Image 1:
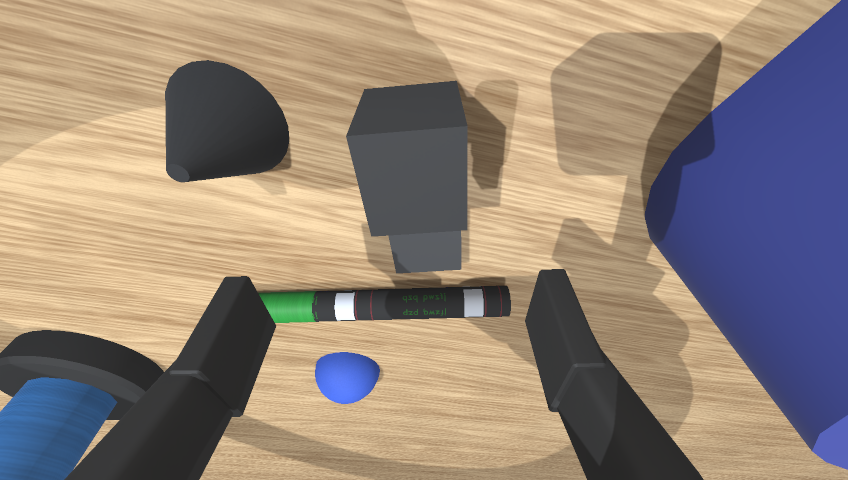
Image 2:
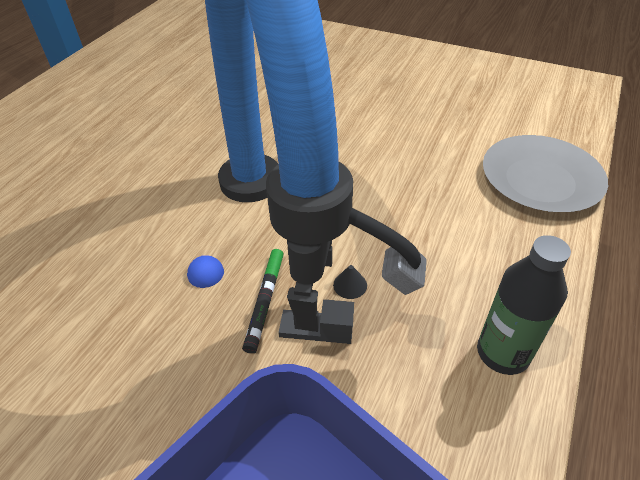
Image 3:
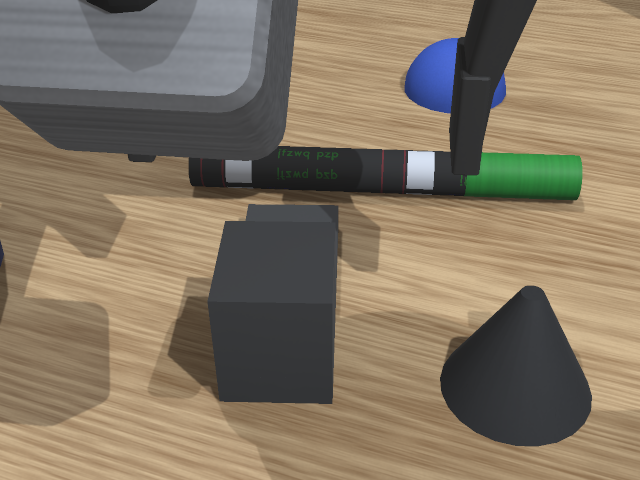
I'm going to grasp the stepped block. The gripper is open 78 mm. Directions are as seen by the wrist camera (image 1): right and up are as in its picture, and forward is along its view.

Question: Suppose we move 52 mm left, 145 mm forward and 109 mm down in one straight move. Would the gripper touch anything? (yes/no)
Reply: no

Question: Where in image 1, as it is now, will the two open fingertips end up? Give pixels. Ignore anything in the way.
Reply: [287, 416] and [394, 414]

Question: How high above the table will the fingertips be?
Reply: 20 mm

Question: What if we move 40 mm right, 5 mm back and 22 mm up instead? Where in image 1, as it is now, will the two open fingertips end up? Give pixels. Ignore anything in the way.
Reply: [398, 227] and [681, 220]

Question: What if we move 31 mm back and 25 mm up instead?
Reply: [190, 205] and [581, 195]

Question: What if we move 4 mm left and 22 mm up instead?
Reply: [251, 227] and [517, 221]

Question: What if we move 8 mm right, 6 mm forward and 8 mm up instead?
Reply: [300, 272] and [551, 266]

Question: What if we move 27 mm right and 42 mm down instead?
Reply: [357, 446] and [624, 442]

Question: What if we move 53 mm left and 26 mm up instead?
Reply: [84, 214] and [348, 207]

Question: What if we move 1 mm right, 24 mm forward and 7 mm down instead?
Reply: [299, 308] and [513, 304]
